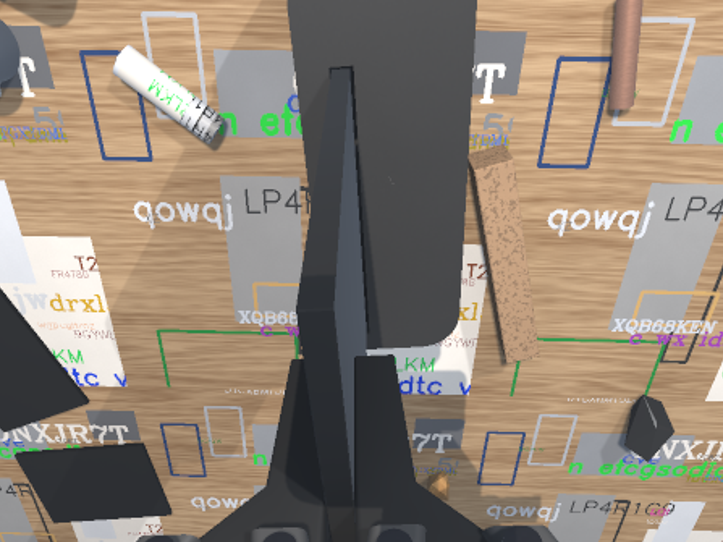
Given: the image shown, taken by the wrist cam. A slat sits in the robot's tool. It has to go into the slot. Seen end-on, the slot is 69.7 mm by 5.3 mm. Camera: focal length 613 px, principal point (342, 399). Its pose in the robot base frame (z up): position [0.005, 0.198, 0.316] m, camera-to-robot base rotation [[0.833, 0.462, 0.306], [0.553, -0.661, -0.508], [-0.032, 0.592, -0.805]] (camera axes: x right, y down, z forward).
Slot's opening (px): (352, 220)
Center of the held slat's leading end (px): (351, 220)
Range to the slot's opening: 16.1 cm
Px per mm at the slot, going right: 4.0
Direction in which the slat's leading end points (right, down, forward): [0.03, -0.66, 0.75]
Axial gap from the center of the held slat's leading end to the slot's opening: 0.14 cm
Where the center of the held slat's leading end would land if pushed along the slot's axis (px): (351, 217)
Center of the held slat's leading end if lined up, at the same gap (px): (352, 222)
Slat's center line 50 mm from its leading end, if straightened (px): (347, 337)
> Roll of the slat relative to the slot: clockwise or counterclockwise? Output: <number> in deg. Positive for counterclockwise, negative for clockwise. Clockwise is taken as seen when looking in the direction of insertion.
0
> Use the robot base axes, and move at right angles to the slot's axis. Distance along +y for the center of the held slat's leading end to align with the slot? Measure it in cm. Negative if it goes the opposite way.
-0.05
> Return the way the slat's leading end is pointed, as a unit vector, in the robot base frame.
[-0.05, 0.07, -1.00]
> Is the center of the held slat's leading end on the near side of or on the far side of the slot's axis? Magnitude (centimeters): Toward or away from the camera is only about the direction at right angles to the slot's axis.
Near side, 0.07 cm
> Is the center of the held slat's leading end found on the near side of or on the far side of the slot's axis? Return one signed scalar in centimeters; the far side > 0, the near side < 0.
-0.07
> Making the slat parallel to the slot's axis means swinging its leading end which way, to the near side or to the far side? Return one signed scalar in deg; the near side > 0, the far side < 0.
0
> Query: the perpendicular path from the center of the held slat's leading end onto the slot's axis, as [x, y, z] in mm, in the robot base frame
[0.4, -0.5, -0.1]
